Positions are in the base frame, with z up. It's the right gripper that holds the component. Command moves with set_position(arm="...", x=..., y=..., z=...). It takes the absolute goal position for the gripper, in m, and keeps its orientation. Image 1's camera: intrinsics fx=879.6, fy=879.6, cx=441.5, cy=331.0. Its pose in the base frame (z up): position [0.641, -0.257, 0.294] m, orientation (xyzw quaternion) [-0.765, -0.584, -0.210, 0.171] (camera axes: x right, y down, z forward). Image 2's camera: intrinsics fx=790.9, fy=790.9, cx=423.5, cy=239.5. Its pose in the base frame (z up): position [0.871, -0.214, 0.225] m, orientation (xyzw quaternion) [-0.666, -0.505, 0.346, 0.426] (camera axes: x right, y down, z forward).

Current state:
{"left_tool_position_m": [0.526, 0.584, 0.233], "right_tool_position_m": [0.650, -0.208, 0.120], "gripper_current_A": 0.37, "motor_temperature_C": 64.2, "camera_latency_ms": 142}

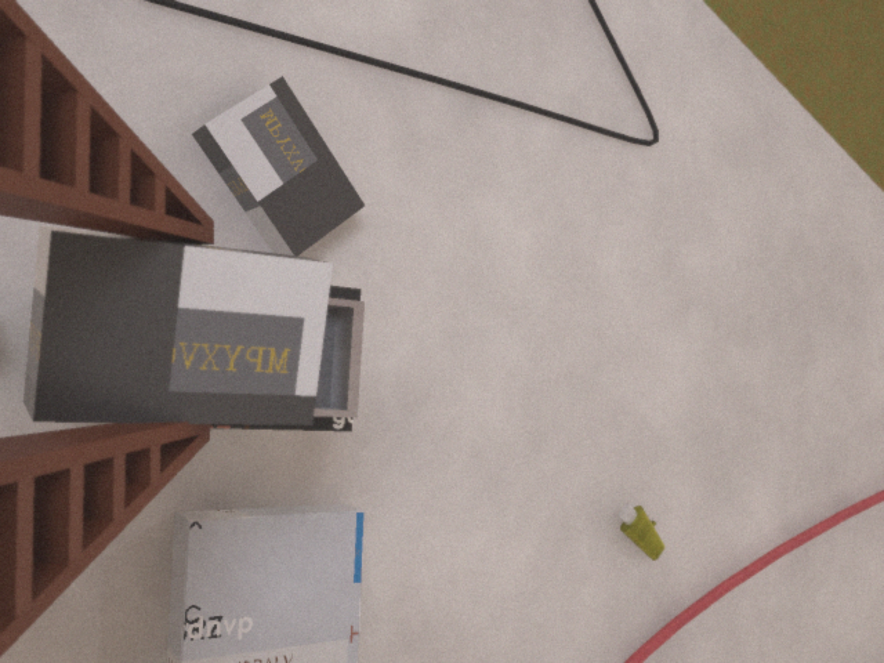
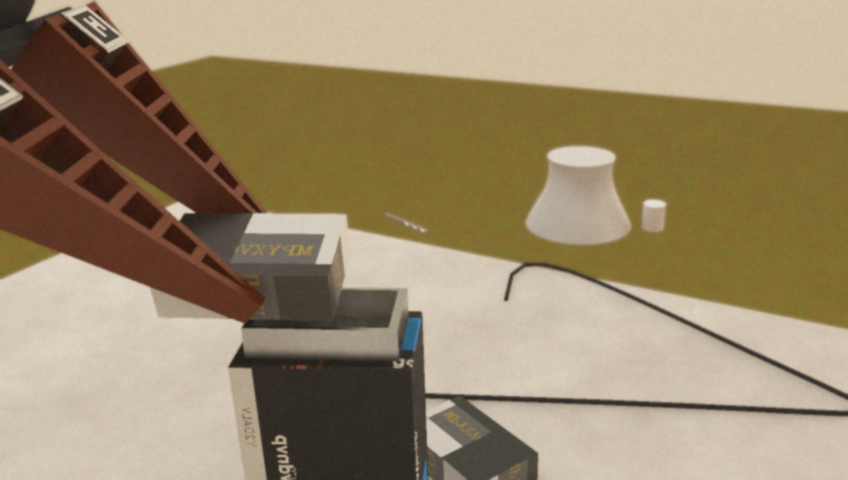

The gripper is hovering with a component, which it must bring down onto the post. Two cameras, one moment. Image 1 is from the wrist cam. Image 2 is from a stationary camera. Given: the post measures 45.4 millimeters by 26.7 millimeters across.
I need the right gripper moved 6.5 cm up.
set_position(arm="right", x=0.650, y=-0.208, z=0.185)
